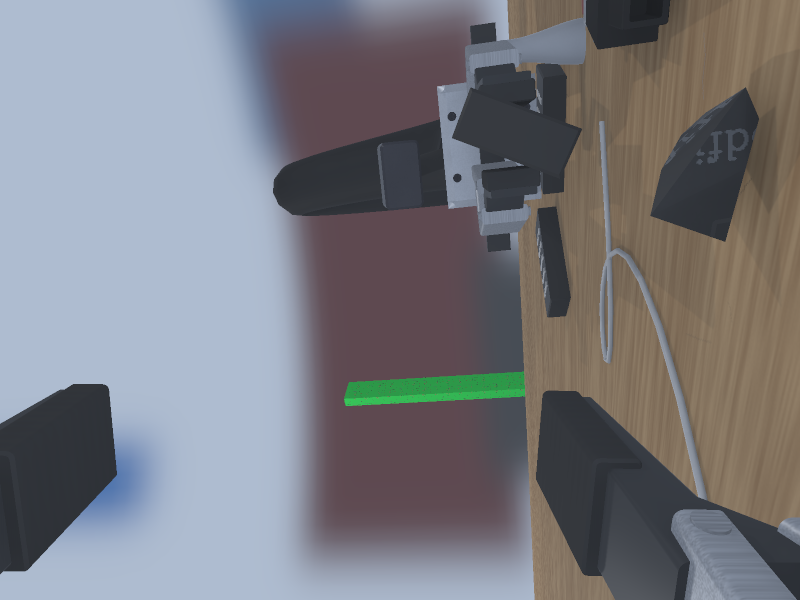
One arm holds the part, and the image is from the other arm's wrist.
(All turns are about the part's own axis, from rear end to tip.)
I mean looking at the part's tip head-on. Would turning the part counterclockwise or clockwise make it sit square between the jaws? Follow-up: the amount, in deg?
counterclockwise, 27°
